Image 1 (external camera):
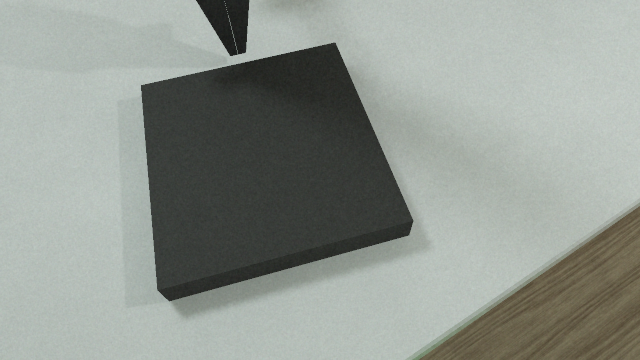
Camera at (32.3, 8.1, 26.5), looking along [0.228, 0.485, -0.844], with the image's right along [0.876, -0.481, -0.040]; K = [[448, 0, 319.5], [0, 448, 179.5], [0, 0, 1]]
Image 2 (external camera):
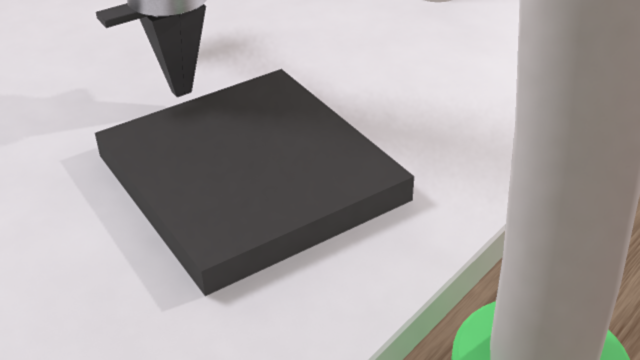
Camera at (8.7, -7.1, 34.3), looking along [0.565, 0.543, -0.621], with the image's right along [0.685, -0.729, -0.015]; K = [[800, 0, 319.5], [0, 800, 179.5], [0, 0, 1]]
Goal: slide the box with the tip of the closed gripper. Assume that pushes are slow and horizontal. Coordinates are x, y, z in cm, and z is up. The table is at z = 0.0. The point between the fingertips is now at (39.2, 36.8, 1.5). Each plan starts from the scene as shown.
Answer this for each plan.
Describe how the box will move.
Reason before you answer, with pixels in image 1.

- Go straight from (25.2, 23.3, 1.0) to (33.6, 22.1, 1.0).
Center of mass: (263, 154)
Path: (115, 271) to (248, 224)
Looking along the push, its line passes 4.9 cm right of the center of mass.
Pushing on the right turns it counterclockwise.
Answer: It slides, and turns counterclockwise by about 20° (seen from above).

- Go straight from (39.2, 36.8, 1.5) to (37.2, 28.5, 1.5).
Center of mass: (263, 154)
Path: (237, 51) to (257, 130)
The line of the push goes through the center of mass.
That leaves almost no lever to turn it.
Answer: It slides along with almost no turn.

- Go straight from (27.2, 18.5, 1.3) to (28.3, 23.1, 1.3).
Center of mass: (263, 154)
Path: (169, 323) to (162, 248)
Looking along the push, its line passes 7.5 cm left of the center of mass.
Pushing on the left turns it clockwise.
Answer: It slides, and turns clockwise by about 10° (seen from above).

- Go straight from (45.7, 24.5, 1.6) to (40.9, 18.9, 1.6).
Center of mass: (263, 154)
Path: (388, 119) to (373, 209)
Looking along the push, its line passes 8.2 cm left of the center of mass.
Pushing on the left turns it clockwise.
Answer: It slides, and turns clockwise by about 15° (seen from above).

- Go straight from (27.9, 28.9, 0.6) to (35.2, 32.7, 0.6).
Center of mass: (263, 154)
Path: (135, 188) to (212, 110)
Looking along the push, its line passes 6.1 cm left of the center of mass.
Pushing on the left turns it clockwise.
Answer: It slides, and turns clockwise by about 30° (seen from above).
